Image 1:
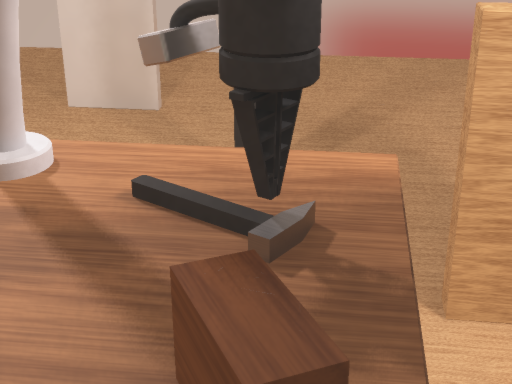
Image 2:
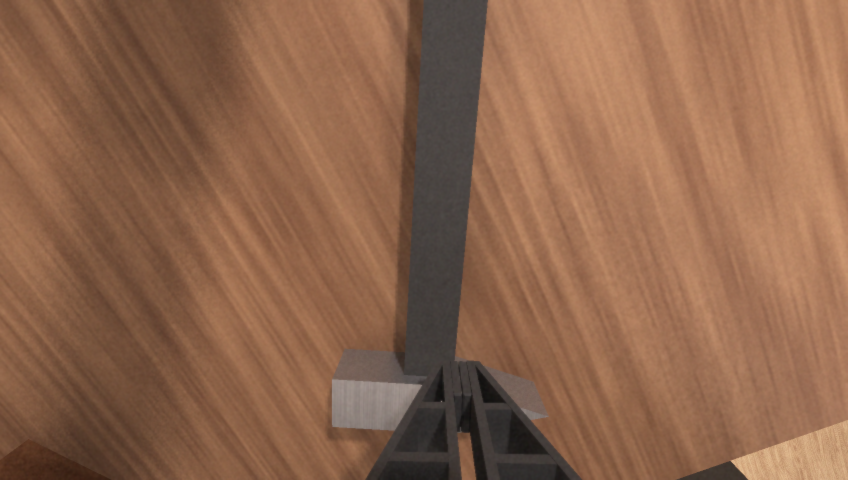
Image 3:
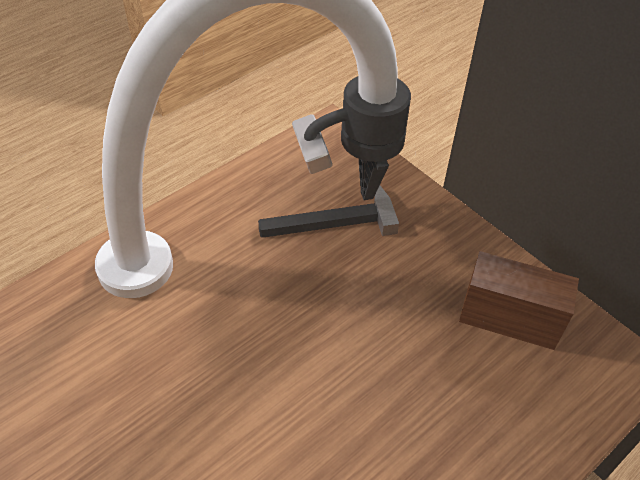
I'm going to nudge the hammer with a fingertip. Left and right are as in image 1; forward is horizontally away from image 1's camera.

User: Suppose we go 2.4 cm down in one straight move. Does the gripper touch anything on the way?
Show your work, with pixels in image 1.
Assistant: Path of the gripper's tip: [268, 195] to [268, 223]
Height above the table: 3.2 cm to 0.7 cm
After 1.7 cm, a finger hits the hammer at [260, 213].
Answer: Yes
